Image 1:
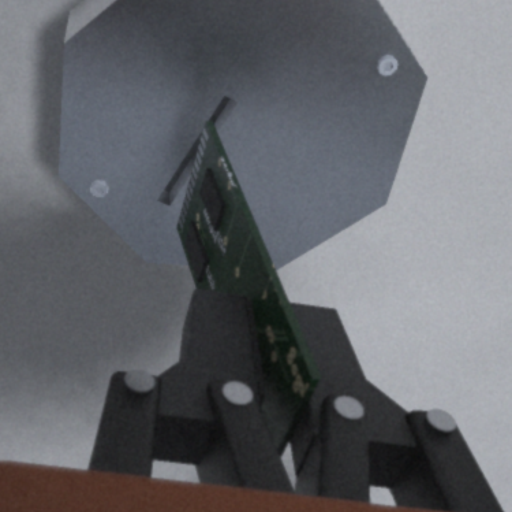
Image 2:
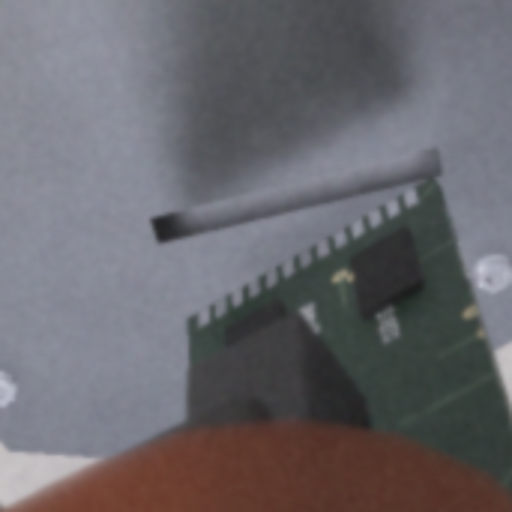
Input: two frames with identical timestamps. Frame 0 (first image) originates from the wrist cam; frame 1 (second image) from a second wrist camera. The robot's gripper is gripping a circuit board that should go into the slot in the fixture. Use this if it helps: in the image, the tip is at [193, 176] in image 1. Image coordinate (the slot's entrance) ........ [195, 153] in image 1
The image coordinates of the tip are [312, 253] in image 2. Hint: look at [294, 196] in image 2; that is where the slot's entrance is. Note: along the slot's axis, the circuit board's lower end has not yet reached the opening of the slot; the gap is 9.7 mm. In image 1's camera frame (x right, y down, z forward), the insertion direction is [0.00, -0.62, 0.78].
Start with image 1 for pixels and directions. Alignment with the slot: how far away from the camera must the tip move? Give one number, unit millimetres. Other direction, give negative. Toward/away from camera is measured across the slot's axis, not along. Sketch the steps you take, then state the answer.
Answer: Image 1: tip at [193, 176], slot at [195, 153]
Image 2: tip at [312, 253], slot at [294, 196]
Let g be the gap along the axis, d the offset away from image 1's camera, and s the offset to the right in image 1
s ≈ -1.0 mm
In image 1 it looks 4.9 mm out along the axis: 0.5 g + 0.87 d = 4.9
In image 2 it looks 6.0 mm out along the axis: 0.56 g - 0.53 d - 0.64 s = 6.0
Solving: g = 9.7 mm, d = 0.1 mm
So: -0.1
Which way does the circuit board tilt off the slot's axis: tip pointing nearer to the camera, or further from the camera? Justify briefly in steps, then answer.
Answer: Tip at [193, 176]
50 mm back along its center line: [255, 345]
If it were straight, that would be at [206, 327]
The difference has a component of 26.2 px further from the camera
At about 4.22 px/mm, that's 26.2 / 4.22 = 6.2 mm
Its rear end leans asin(6.2 / 50) = 7° that way, so its tip points nearer to the camera
So: nearer
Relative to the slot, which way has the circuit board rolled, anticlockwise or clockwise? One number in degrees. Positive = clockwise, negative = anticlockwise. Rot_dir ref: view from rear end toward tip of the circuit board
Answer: -18
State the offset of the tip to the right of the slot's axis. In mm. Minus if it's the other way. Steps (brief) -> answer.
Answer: Tip at [193, 176], slot at [195, 153]
Gap along the axis ≈ 9.7 mm
Pushed straight in, it lands at [191, 154]
Its miss has a component of 4.5 px to the left
Scale that way ≈ 4.38 px/mm
Offset = 4.5 / 4.38 = 1.0 mm
So: -1.0
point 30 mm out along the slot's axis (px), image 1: [203, 228]
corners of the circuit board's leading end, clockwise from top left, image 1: [205, 120], [212, 120], [182, 227], [176, 226]
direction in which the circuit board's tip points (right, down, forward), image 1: [-0.18, -0.69, 0.70]
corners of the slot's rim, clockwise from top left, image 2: [149, 218], [437, 147], [442, 175], [158, 244]
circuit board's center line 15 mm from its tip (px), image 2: [321, 317]
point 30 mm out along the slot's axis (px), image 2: [324, 375]
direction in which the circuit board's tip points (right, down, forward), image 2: [0.05, -0.45, 0.89]
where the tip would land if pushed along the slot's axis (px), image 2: [302, 201]
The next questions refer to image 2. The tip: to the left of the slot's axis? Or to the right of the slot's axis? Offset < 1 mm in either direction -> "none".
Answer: none
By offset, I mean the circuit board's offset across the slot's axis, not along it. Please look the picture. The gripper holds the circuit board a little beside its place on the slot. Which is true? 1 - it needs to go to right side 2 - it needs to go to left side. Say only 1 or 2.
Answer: 2
